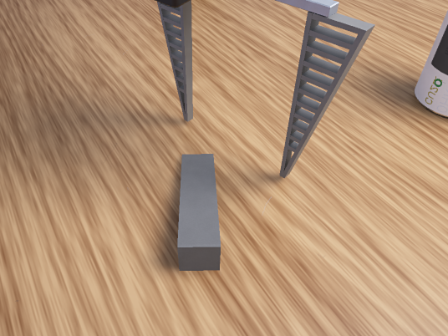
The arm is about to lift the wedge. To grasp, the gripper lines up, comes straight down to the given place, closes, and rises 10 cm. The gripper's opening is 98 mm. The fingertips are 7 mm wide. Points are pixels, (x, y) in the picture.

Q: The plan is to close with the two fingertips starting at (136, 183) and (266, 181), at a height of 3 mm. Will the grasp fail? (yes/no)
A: no
